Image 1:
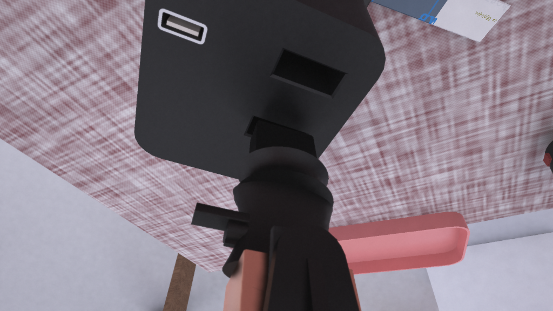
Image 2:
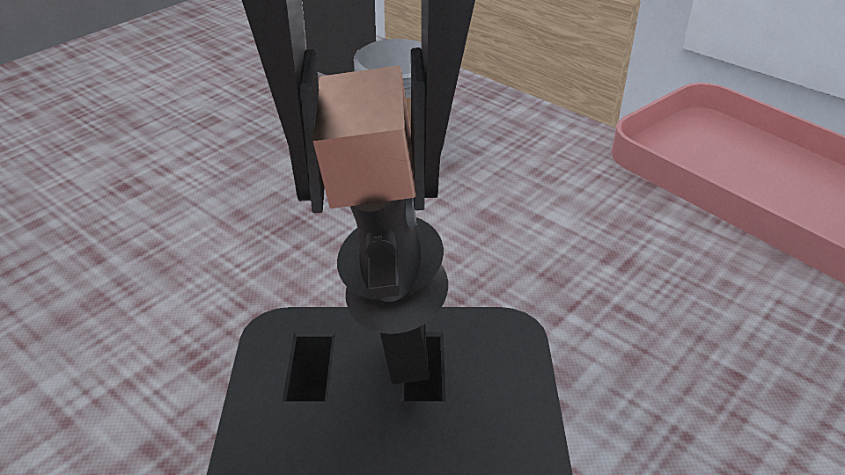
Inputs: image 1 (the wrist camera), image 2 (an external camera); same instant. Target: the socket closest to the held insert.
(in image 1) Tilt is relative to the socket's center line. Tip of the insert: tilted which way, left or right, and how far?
2° to the left

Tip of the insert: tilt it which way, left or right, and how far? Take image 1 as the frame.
2° to the right

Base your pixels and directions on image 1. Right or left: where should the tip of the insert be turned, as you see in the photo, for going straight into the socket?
right

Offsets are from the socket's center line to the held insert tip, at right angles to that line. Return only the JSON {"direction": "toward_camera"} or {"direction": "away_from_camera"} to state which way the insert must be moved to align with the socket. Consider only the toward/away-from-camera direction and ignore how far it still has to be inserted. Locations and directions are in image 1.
{"direction": "away_from_camera"}

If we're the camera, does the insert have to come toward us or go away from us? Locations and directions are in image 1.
away from us

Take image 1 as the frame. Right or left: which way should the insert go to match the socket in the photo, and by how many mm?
Left, 2 mm

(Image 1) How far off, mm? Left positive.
-2 mm

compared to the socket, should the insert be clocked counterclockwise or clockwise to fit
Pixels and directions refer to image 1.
clockwise

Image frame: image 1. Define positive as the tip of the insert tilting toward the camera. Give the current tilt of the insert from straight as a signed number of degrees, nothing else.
-7

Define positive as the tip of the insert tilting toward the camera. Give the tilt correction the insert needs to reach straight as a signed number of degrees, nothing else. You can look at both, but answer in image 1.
7
